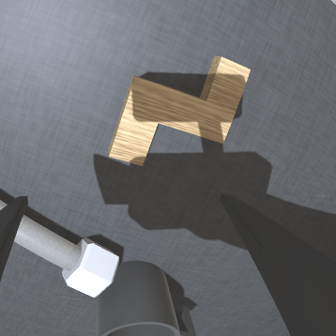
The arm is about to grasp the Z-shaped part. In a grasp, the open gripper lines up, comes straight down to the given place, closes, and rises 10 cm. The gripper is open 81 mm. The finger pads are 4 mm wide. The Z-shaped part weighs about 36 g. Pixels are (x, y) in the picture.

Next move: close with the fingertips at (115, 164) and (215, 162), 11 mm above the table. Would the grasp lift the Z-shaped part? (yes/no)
no
